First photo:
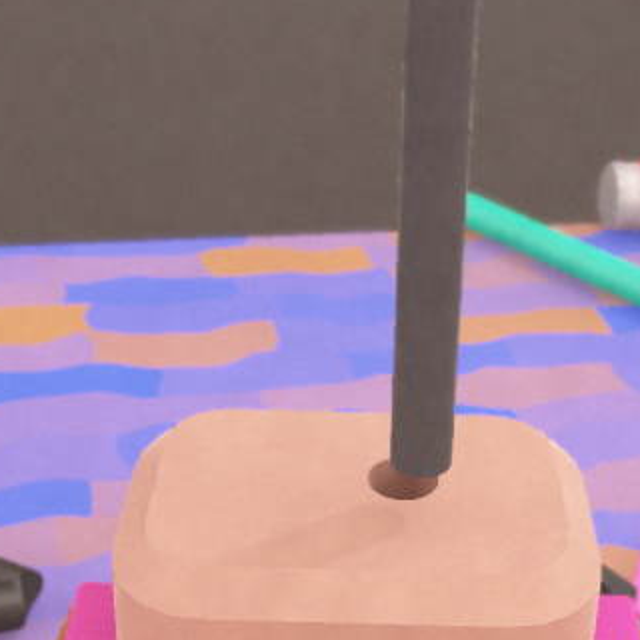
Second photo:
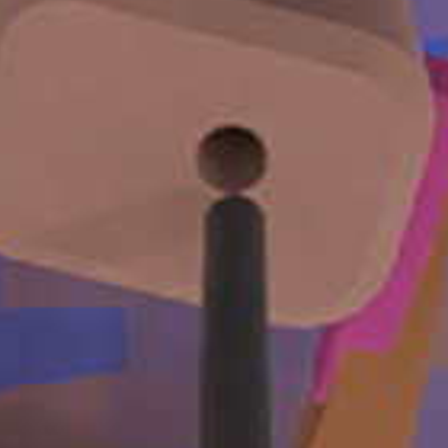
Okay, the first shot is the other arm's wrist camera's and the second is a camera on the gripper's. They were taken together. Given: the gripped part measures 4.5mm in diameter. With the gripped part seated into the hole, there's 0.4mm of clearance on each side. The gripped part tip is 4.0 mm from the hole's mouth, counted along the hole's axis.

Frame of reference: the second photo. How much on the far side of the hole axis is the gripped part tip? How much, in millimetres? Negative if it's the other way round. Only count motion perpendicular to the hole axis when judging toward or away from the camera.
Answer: 3.4
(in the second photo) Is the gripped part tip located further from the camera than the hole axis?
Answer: yes
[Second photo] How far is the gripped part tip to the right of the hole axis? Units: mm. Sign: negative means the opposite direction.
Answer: 0.2
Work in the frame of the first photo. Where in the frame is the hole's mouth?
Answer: [403, 478]
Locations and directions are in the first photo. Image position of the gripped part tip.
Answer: [420, 459]
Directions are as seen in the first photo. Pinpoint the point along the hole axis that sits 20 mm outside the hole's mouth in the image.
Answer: [412, 240]
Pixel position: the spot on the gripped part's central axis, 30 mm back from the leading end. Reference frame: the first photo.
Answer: [439, 64]
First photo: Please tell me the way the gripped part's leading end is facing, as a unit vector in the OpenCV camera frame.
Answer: [-0.02, 0.91, 0.42]
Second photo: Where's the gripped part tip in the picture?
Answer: [234, 223]
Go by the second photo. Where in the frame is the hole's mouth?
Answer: [231, 159]
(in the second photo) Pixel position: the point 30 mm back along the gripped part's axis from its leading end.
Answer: [234, 424]
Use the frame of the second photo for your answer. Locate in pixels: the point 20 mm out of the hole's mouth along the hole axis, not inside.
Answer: [231, 273]
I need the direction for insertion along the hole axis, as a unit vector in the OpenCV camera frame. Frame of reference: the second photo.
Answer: [0.01, -0.27, 0.96]
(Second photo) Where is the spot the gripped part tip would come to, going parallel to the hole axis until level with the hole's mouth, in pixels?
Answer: [234, 201]
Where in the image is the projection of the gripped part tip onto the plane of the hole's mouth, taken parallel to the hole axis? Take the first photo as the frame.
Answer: [418, 504]
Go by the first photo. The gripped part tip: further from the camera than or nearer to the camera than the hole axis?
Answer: nearer
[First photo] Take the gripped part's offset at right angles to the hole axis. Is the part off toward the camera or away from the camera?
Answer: toward the camera
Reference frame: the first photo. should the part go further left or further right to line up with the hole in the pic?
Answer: further left
